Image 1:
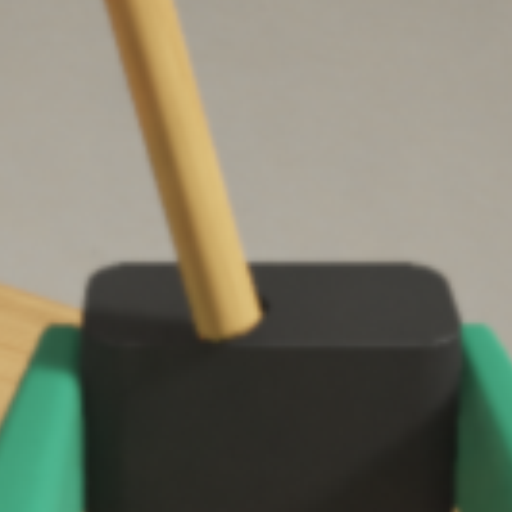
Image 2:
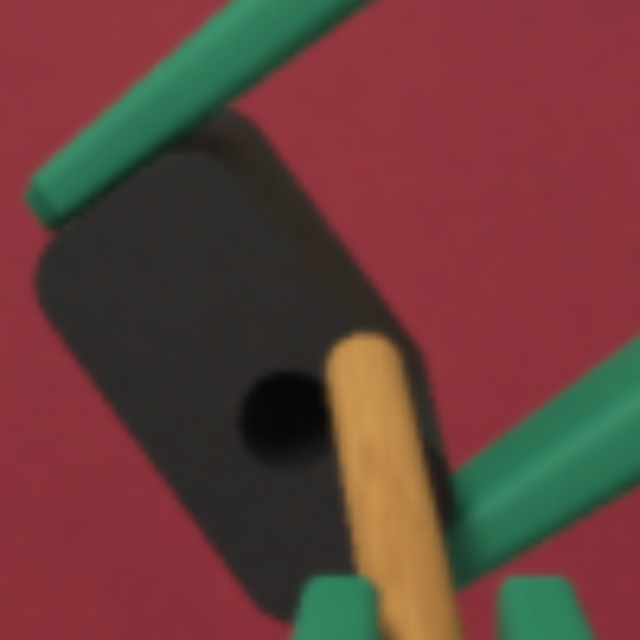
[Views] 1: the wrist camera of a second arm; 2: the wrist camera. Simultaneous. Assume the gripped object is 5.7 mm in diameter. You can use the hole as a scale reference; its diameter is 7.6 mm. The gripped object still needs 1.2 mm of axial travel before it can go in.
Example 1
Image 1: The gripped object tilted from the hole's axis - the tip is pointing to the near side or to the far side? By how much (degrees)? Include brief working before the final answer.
If it were straight, the gripped object would be seen about 63° from end-on
It's seen about 70° from end-on
Its tail end leans 70 - 63 = 7° to the far side, so its tip points to the near side
=> Near side, 7°

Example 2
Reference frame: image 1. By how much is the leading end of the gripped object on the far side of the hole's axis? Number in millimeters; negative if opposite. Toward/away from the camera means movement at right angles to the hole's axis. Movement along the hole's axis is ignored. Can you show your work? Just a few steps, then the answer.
Tip at (230, 328), hole at (228, 306)
Gap along the axis ≈ 1.2 mm
Pushed straight in, it lands at (230, 340)
Its miss has a component of 34.5 px to the near side
Scale that way ≈ 4.94 px/mm
Offset = 34.5 / 4.94 = 7.0 mm
=> -7.0
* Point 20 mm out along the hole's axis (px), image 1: (229, 103)
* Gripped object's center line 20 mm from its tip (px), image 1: (171, 117)
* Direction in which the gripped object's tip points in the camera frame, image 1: [0.26, 0.96, 0.14]
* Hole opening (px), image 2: (288, 420)
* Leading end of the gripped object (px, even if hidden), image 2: (364, 367)
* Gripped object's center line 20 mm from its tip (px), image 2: (387, 490)
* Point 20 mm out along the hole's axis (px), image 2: (284, 470)
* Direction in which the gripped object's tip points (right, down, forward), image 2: [-0.09, -0.27, 0.96]
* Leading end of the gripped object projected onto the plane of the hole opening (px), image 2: (364, 365)
